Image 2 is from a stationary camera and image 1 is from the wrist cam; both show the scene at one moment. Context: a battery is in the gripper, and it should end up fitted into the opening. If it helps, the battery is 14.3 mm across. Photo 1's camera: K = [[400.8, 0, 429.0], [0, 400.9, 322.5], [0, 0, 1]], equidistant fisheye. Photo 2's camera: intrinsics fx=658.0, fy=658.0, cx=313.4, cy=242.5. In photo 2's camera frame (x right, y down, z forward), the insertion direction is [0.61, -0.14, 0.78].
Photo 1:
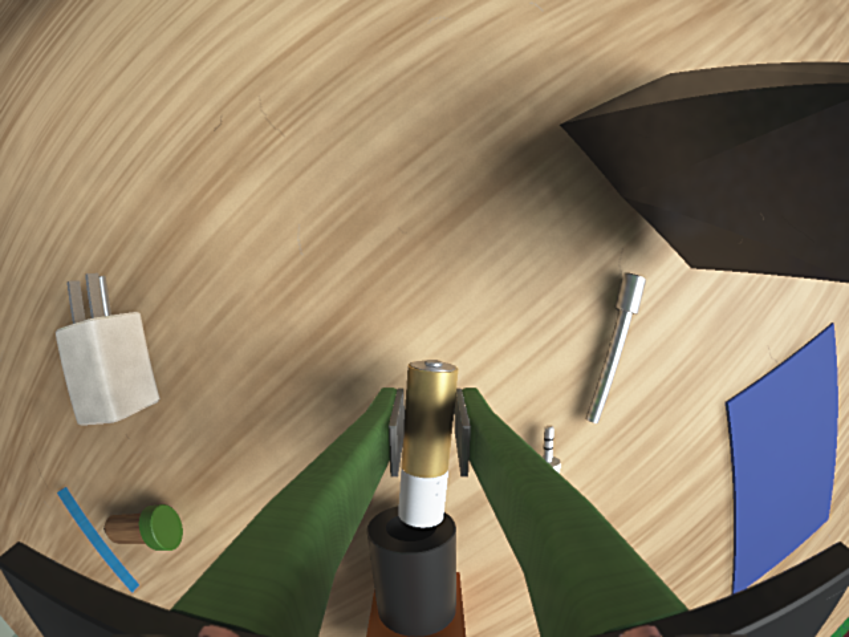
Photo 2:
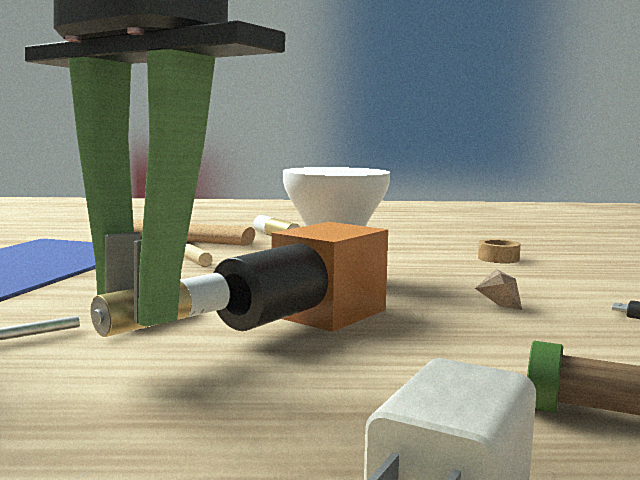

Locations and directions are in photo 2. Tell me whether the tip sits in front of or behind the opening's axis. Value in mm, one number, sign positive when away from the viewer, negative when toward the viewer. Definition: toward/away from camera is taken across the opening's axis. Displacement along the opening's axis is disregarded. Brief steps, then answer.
Photo 2: tip at (218, 291), opening at (235, 294)
Photo 1: tip at (420, 515), opening at (411, 526)
Let g be the gap along the axis, d the offset away from photo 2's camera, and s the offset downward in photo 2
s ≈ -3.2 mm
In photo 2 it looks 6.0 mm out along the axis: 0.72 g + 0.69 d + 0.01 s = 6.0
In photo 1 it looks 3.2 mm across the axis (right is positive): 0.96 d - 0.28 s = 3.2
Solving: g = 6.1 mm, d = 2.4 mm
So: 2.4

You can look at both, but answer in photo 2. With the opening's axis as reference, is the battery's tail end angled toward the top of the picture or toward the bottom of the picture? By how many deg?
up, 2 degrees

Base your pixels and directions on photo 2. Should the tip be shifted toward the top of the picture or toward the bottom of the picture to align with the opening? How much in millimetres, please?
down, 3.2 mm

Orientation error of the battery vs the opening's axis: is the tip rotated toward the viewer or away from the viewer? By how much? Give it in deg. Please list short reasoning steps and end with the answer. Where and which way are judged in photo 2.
If it were straight, the battery would be seen about 48° from end-on
It's seen about 53° from end-on
Its tail end leans 53 - 48 = 5° away from the viewer, so its tip points toward the viewer
So: toward, 5 degrees

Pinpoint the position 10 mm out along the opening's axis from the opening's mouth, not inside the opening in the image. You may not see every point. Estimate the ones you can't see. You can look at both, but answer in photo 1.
(409, 502)

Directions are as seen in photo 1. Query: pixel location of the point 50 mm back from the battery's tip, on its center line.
(433, 365)

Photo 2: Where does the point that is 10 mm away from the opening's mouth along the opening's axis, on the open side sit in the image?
(217, 300)

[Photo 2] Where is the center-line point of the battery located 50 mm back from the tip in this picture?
(100, 316)

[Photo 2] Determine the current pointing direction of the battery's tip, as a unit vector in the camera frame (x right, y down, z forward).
[0.69, -0.12, 0.71]

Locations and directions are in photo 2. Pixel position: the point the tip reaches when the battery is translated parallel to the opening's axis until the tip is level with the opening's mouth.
(229, 288)

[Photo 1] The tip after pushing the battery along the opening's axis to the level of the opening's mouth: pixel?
(421, 530)

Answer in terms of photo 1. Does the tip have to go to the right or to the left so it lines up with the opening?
left

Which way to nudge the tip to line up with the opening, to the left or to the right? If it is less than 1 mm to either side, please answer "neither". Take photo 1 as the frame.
left
